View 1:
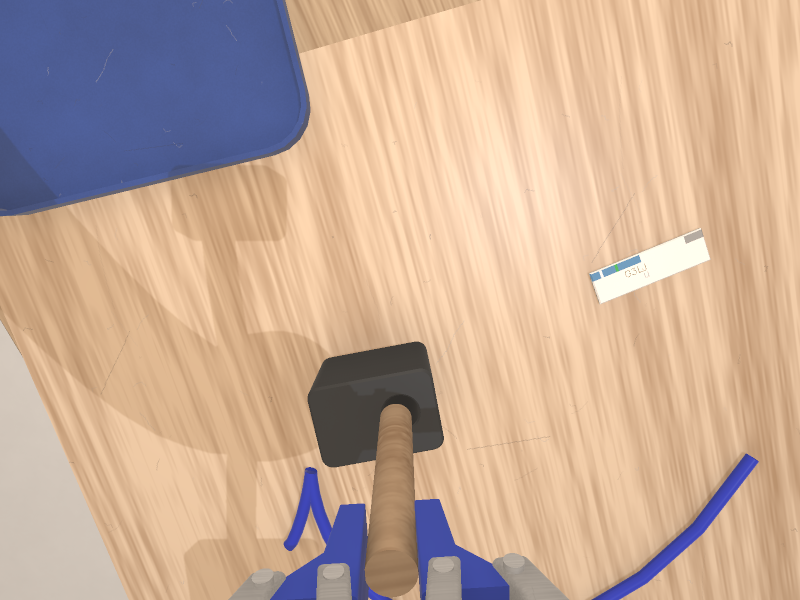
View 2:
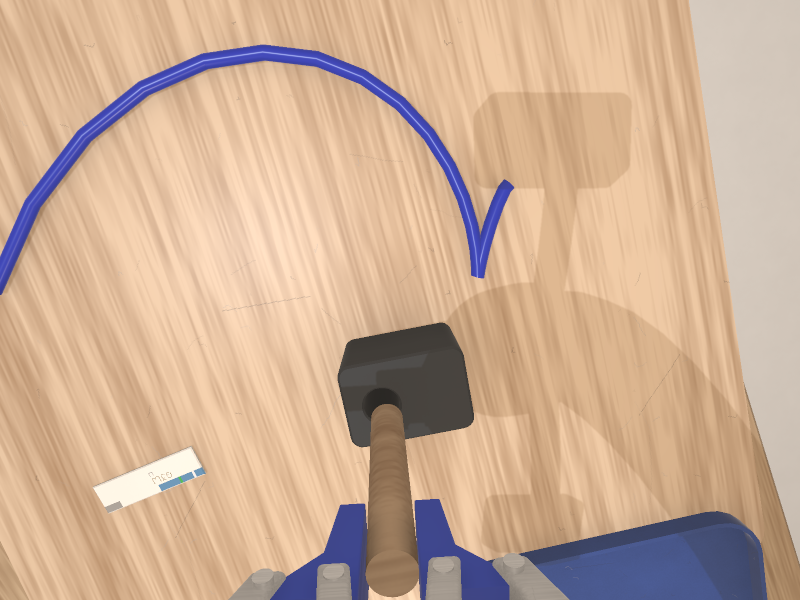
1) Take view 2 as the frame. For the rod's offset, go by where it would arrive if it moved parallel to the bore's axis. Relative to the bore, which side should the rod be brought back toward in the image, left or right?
Left
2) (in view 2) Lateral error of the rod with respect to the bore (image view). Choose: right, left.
Right
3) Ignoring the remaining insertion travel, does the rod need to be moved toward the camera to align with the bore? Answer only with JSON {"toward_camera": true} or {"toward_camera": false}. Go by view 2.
{"toward_camera": true}
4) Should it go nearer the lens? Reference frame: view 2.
Yes
